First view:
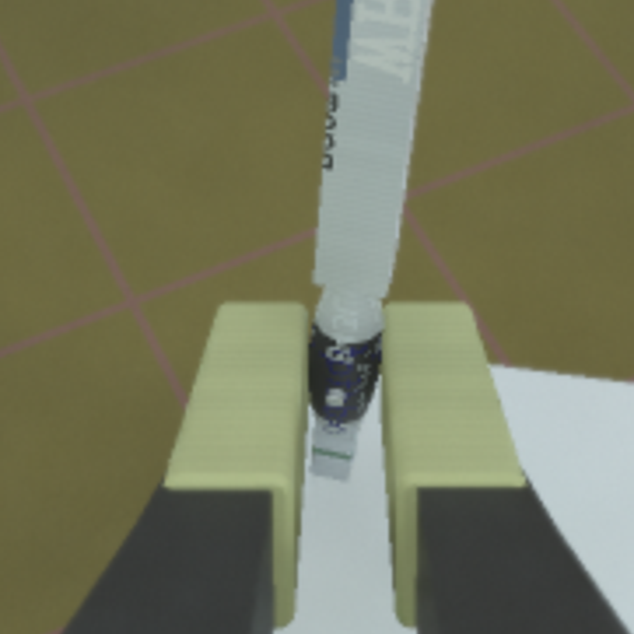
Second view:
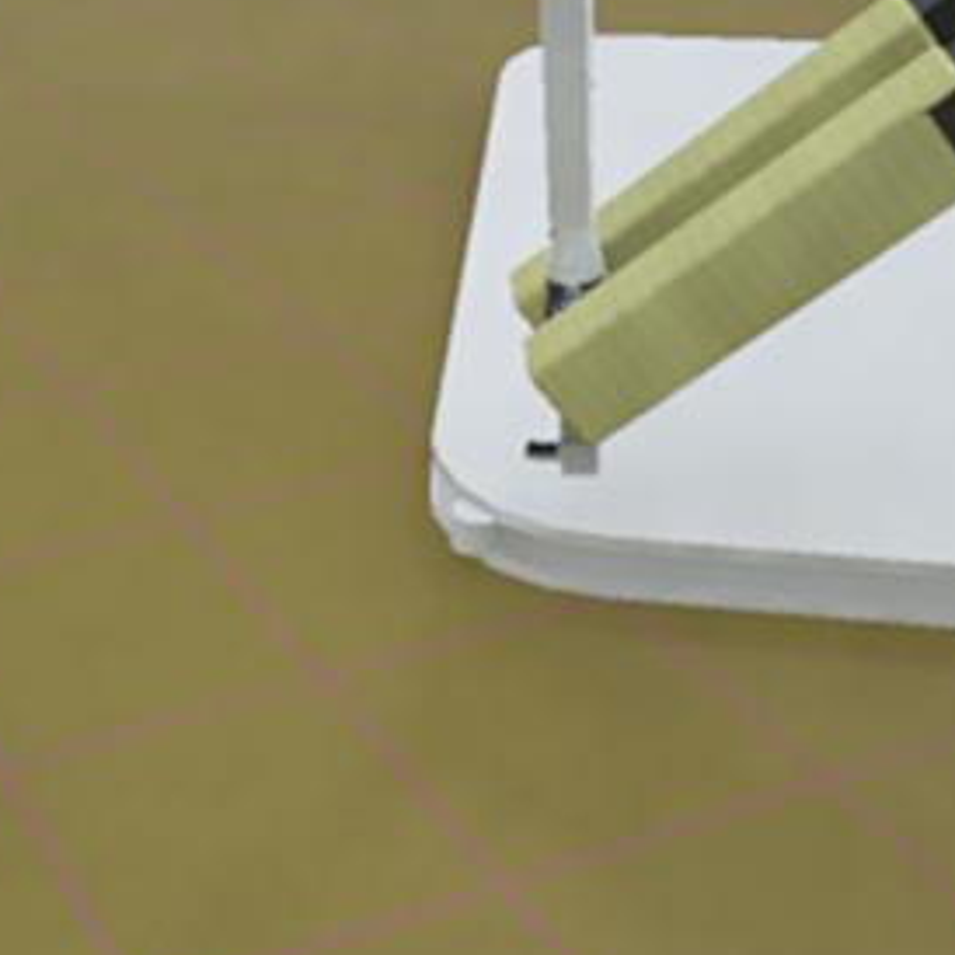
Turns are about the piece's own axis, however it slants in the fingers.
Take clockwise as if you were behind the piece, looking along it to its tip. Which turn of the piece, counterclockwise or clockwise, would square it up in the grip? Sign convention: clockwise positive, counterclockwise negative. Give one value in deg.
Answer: -12

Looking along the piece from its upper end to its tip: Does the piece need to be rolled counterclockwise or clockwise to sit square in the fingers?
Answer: counterclockwise

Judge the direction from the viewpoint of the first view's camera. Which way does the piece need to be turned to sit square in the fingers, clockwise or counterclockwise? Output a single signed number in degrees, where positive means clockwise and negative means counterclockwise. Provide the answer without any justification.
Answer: -12

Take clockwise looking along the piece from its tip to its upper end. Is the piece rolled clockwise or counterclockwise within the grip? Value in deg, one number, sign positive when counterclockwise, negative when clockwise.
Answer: 12
